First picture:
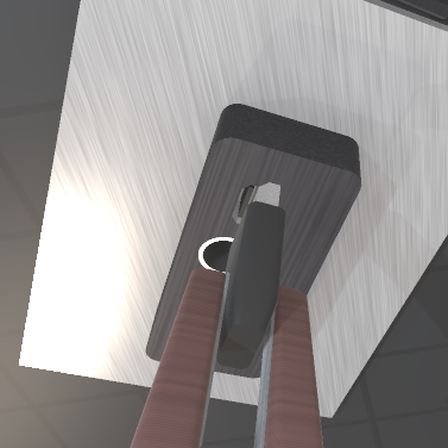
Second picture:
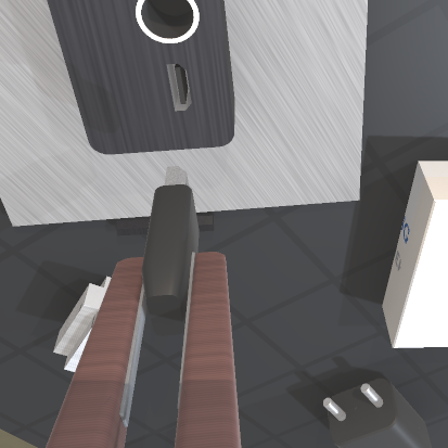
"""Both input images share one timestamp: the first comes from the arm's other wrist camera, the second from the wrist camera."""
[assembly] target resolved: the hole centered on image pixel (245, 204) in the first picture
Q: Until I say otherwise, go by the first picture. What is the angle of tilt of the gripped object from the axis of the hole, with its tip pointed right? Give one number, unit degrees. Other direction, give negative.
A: 1
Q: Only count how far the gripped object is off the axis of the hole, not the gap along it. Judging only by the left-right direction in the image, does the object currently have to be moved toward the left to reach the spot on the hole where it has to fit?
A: Yes
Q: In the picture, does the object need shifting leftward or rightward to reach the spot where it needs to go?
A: It needs shifting leftward.
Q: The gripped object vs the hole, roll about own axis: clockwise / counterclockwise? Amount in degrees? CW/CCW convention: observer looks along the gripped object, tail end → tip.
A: 0°
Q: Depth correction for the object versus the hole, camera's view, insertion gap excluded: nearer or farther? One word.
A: farther
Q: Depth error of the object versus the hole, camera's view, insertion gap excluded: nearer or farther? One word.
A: nearer
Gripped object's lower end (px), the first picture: (262, 204)
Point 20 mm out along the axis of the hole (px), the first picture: (237, 258)
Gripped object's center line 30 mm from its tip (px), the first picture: (246, 306)
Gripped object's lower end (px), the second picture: (180, 187)
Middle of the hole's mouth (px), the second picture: (179, 87)
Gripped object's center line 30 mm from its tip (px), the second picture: (170, 279)
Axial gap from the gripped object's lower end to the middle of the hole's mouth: 19.2 mm
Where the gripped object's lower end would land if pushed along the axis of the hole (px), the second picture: (186, 142)
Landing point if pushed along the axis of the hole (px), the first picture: (268, 155)
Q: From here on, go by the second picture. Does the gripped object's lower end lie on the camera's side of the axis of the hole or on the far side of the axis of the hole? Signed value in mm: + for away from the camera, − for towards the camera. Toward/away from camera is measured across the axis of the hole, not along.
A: 17.4
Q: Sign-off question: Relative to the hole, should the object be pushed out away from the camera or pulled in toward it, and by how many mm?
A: In toward the camera, 17.4 mm
